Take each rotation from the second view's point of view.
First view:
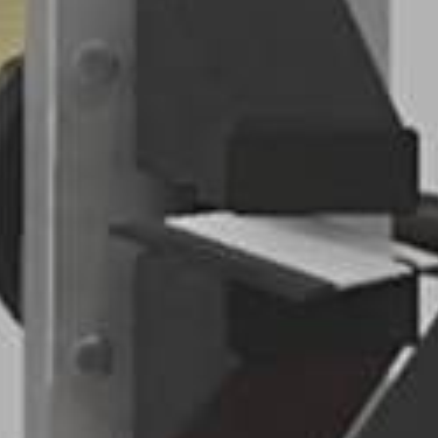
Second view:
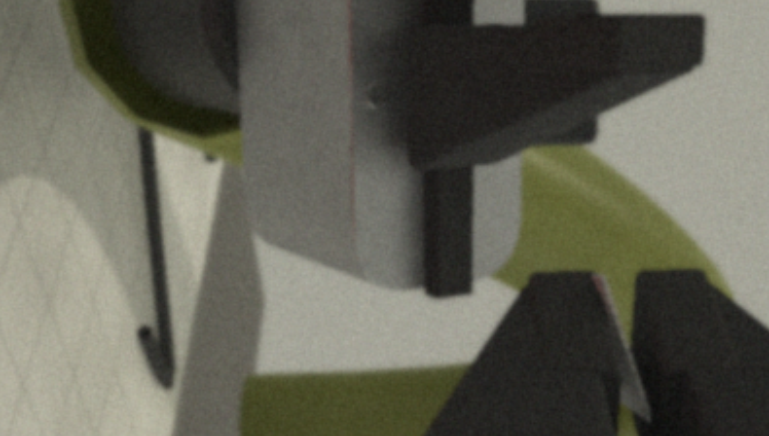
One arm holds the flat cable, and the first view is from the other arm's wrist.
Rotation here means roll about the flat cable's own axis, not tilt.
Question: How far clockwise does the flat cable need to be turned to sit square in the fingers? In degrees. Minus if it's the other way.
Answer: 18
